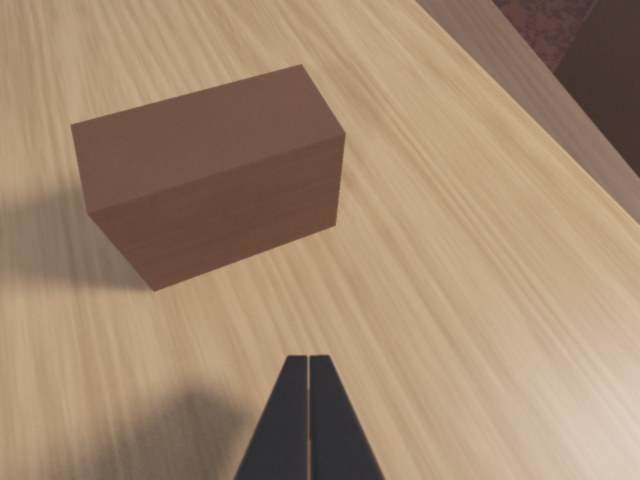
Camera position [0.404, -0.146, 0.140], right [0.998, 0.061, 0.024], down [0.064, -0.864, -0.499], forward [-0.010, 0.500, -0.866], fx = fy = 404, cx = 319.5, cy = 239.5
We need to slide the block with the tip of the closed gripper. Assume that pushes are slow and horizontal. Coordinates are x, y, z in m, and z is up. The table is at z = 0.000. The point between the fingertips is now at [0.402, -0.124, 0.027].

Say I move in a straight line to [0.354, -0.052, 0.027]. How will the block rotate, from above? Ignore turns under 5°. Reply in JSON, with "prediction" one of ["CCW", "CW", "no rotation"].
{"prediction": "CW"}

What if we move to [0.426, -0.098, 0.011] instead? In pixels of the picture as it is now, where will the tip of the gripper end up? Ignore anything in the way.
[384, 313]
